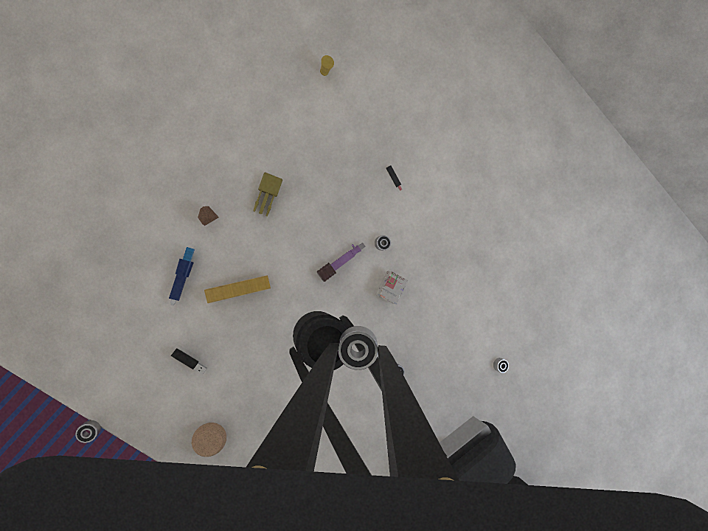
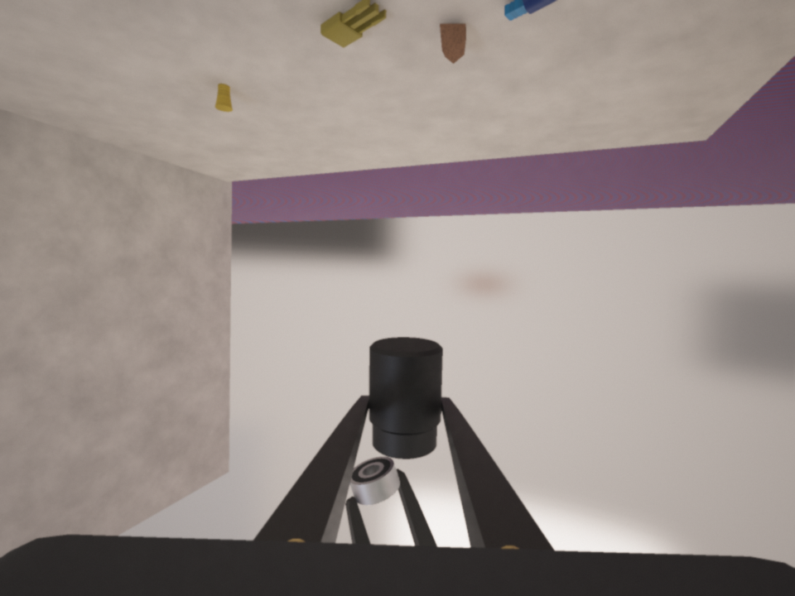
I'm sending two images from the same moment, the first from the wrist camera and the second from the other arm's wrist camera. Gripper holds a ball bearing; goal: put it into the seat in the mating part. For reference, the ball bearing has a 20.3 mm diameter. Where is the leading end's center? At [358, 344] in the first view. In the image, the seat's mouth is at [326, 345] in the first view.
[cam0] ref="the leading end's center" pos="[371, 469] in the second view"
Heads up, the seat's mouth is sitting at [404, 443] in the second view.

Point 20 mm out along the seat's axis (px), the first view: [332, 352]
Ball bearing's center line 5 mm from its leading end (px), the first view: [358, 347]
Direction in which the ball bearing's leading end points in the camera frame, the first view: [0.03, -0.10, 0.99]
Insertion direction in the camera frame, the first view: [-0.23, 0.06, 0.97]
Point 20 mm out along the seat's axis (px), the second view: [403, 485]
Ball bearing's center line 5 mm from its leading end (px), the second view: [374, 480]
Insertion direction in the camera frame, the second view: [0.01, -0.99, -0.11]
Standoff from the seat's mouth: 9 mm
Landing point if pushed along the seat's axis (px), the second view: [371, 449]
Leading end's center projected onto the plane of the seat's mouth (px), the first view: [354, 342]
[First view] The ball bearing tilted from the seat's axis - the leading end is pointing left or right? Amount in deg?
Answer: Right, 15°
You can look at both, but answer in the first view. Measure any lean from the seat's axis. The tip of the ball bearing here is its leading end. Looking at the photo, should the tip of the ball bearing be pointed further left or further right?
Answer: It should be pointed further left.
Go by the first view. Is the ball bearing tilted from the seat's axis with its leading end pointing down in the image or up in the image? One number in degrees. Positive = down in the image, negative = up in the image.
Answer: -9
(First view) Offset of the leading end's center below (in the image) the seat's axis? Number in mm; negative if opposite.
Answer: -1
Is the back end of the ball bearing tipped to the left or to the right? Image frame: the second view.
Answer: right
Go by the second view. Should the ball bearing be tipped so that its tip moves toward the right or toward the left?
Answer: Its tip should move toward the right.
